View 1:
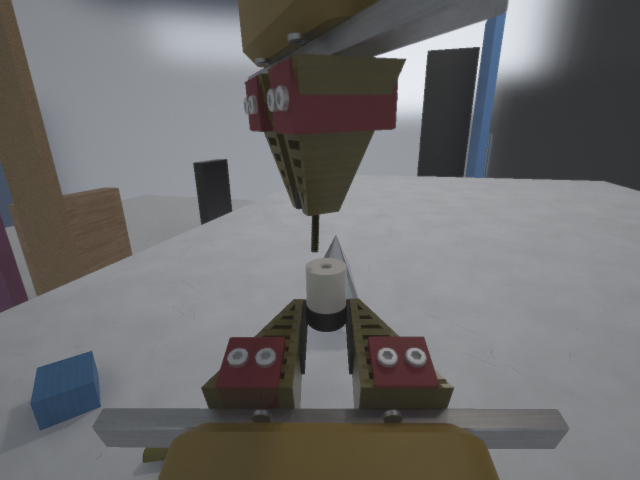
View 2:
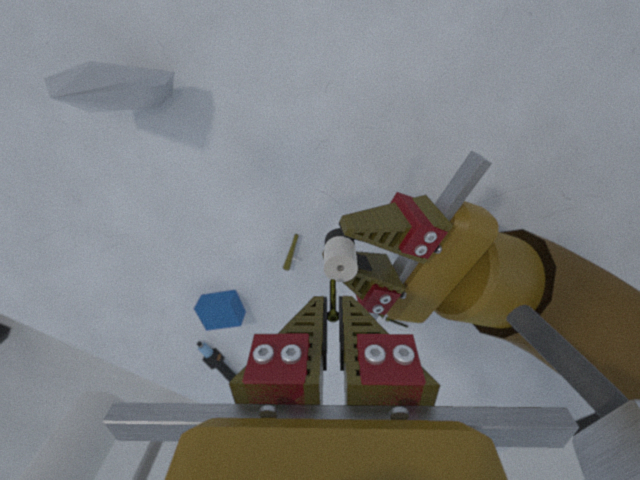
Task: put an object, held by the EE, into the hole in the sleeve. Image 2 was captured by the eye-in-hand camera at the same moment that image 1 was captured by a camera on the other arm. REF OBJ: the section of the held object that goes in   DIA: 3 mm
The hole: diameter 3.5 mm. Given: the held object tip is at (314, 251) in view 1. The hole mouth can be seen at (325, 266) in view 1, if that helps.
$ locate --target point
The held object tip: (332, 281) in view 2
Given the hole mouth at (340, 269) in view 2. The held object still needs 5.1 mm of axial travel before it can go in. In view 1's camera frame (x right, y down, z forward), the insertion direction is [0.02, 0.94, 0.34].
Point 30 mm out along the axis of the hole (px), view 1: (325, 185)
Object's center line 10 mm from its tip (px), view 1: (315, 225)
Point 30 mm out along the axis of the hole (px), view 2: (342, 318)
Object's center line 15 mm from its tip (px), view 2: (332, 303)
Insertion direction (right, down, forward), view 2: [0.03, -0.54, 0.84]
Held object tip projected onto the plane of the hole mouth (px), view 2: (332, 274)
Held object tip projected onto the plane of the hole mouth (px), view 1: (315, 263)

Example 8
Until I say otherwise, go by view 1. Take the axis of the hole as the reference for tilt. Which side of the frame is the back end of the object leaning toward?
Right

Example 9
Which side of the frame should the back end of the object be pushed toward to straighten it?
Left
